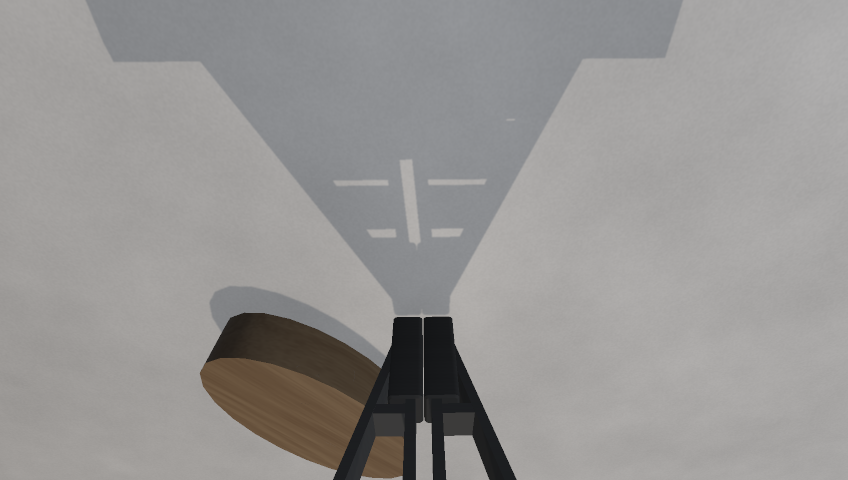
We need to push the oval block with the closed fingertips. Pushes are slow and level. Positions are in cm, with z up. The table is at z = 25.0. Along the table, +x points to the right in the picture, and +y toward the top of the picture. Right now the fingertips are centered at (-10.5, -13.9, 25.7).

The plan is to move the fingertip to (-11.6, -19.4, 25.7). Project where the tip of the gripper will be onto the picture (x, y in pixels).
(391, 433)

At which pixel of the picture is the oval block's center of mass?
(324, 403)

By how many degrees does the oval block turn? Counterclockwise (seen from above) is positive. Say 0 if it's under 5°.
-28

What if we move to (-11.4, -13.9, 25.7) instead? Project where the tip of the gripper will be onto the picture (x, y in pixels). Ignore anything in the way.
(388, 329)

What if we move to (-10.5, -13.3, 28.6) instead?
(423, 411)

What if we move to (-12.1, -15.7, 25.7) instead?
(372, 371)

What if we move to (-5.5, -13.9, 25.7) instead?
(592, 328)
